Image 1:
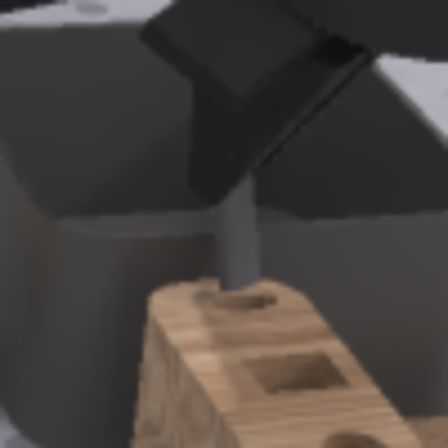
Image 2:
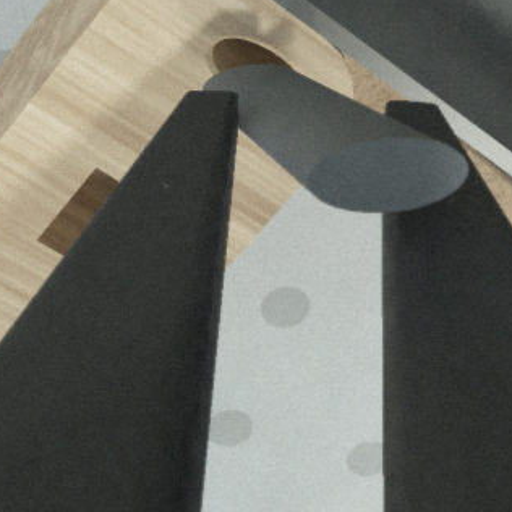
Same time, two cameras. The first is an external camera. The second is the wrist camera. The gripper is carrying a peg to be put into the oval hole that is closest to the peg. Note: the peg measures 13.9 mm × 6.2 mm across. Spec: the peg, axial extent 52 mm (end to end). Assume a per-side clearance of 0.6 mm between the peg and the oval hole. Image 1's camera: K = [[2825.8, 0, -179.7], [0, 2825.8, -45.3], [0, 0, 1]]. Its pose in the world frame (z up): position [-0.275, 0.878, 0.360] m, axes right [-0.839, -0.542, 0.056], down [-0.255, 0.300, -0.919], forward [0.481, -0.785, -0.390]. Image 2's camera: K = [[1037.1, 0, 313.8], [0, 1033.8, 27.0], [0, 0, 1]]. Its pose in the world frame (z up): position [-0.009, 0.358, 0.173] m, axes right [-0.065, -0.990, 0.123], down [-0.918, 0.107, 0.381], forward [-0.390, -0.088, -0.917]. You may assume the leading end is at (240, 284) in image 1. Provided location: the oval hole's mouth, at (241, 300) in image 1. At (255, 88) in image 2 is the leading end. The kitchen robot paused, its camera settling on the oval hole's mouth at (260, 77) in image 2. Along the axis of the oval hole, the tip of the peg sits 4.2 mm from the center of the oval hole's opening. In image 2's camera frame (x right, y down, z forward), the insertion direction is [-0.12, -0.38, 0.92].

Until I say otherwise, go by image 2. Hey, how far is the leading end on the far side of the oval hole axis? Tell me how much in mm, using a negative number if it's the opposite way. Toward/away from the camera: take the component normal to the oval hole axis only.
-1
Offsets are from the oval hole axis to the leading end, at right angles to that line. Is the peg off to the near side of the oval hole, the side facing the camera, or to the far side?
near
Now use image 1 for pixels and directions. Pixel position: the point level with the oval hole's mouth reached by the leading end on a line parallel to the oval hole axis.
(237, 301)
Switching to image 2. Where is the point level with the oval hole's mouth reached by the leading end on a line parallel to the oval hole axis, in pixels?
(253, 74)
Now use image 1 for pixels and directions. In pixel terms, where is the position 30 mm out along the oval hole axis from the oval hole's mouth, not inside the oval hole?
(257, 181)
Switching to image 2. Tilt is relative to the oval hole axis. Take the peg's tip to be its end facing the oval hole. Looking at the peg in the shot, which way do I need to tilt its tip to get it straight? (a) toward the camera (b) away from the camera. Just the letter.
a
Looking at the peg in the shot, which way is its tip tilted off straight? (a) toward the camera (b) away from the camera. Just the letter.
b
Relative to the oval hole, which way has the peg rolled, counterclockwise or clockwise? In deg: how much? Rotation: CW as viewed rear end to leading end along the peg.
Counterclockwise, 36.9°
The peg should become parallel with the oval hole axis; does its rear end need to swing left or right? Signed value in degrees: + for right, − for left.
-10.9
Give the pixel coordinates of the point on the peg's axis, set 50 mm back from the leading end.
(382, 170)
